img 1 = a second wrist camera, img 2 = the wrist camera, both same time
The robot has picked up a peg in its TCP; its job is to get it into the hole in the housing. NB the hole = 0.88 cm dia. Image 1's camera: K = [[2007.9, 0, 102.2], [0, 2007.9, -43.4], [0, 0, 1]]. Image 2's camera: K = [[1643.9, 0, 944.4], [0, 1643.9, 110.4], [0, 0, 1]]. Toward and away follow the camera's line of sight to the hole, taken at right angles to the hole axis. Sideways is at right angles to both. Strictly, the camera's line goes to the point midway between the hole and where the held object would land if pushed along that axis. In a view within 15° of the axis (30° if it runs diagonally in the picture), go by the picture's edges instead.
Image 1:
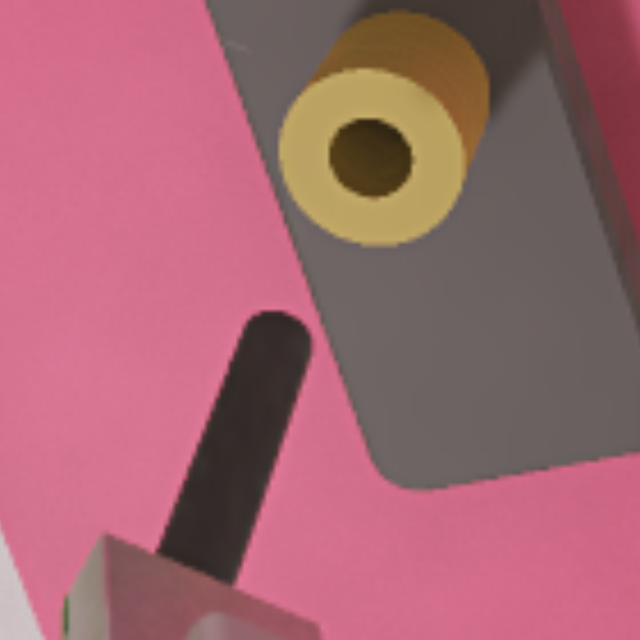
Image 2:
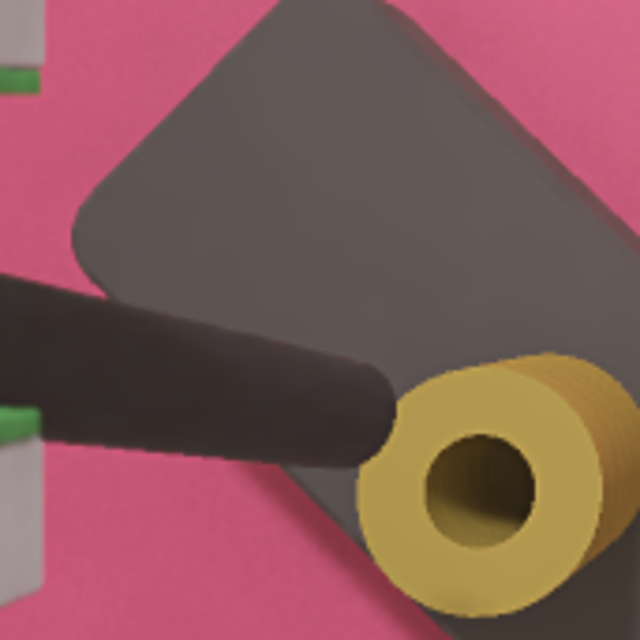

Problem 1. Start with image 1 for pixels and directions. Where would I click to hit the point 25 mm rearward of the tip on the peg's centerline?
x=213, y=517
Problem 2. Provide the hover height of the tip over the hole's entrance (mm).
28 mm
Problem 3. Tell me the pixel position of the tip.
x=279, y=336
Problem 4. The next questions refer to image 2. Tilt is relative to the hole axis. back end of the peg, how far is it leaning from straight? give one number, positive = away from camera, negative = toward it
+2°
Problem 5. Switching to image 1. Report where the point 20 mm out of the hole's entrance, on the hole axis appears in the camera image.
x=331, y=232
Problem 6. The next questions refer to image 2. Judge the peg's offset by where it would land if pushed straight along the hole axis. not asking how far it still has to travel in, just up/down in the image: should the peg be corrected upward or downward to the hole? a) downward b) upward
a
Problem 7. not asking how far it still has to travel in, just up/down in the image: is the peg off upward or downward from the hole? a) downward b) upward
b
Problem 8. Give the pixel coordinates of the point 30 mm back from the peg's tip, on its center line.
x=51, y=364
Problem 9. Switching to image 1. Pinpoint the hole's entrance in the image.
x=370, y=158
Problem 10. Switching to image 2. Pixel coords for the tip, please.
x=348, y=415
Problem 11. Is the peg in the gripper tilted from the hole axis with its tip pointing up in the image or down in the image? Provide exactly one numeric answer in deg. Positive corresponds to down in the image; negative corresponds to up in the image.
10
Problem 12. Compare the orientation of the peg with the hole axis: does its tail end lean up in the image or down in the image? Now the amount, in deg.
up, 10°
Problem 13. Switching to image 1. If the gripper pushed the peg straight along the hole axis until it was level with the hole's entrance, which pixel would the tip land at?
x=338, y=223
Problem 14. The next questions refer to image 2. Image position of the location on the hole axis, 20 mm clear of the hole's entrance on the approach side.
x=393, y=531
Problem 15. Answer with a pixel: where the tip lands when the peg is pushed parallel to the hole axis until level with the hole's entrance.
x=475, y=384
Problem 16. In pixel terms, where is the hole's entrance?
x=479, y=491
